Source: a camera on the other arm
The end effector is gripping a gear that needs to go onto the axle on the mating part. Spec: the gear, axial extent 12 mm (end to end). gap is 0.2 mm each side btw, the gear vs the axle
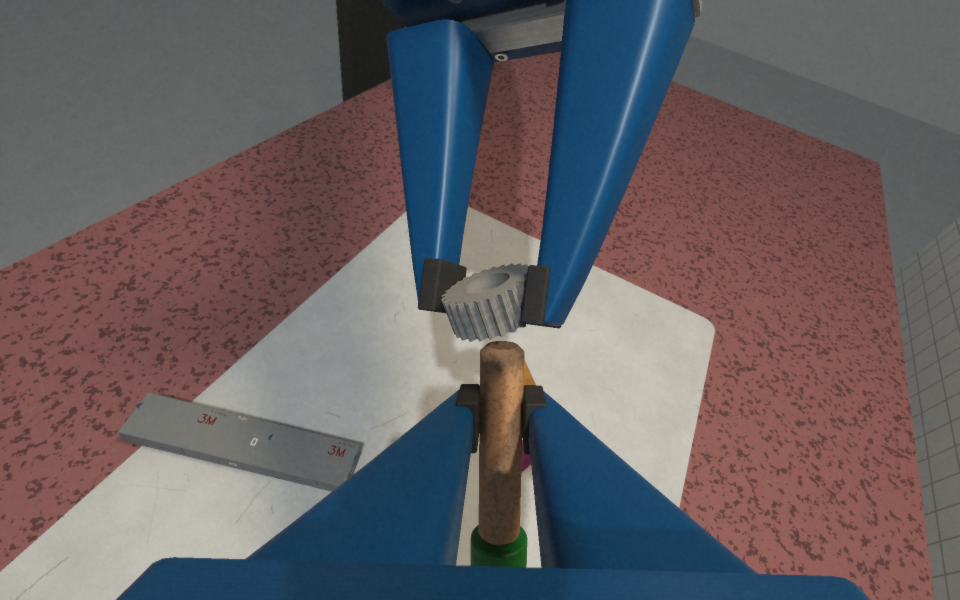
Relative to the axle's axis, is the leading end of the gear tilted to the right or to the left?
right
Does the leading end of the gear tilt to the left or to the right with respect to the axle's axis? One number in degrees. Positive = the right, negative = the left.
18
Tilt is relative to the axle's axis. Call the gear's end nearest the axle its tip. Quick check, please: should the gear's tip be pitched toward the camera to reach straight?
Yes
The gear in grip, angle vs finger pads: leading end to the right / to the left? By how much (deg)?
11° right
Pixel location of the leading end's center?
(498, 317)
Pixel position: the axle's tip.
(502, 345)
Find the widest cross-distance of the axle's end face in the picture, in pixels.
31
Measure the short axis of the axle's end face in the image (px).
9
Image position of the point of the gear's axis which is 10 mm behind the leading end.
(488, 288)
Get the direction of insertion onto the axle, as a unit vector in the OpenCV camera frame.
[-0.01, 0.99, 0.17]
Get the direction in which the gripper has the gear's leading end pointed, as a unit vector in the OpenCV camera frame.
[0.30, 0.89, 0.33]
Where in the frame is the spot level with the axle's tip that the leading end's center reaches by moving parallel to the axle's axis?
(497, 346)
